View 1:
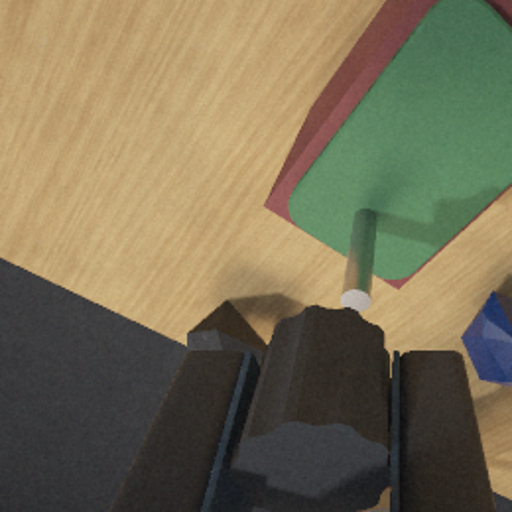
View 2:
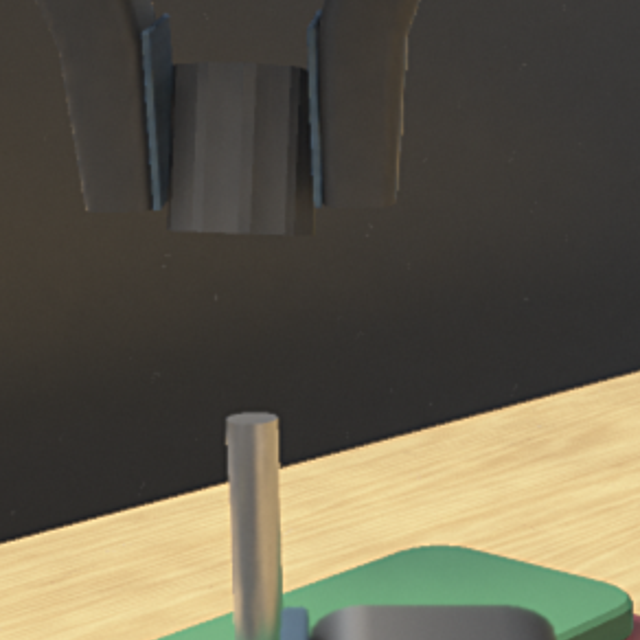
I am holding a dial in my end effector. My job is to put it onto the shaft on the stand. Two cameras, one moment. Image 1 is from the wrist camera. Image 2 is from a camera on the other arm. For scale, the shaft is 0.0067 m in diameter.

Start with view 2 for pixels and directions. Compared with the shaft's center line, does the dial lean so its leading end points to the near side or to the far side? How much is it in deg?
Near side, 7°
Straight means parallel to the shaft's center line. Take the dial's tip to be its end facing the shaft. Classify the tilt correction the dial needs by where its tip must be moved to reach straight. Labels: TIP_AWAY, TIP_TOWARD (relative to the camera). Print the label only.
TIP_AWAY
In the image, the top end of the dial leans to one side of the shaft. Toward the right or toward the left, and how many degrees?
Toward the right, 4°
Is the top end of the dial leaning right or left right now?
Right
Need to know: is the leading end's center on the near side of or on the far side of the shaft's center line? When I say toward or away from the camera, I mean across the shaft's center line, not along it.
Far side
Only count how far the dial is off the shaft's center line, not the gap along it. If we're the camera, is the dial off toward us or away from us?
away from us
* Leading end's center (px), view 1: (328, 353)
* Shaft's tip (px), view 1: (355, 301)
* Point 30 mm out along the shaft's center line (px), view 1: (341, 421)
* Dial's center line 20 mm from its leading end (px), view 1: (315, 460)
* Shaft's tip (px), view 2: (251, 418)
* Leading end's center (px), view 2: (240, 233)
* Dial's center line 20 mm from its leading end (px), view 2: (245, 86)
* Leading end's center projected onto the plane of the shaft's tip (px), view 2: (246, 402)
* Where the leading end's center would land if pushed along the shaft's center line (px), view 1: (343, 266)
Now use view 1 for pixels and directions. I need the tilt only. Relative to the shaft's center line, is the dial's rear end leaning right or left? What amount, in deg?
Right, 2°
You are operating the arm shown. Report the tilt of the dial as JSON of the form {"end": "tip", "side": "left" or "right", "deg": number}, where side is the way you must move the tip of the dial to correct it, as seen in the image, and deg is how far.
{"end": "tip", "side": "right", "deg": 2}
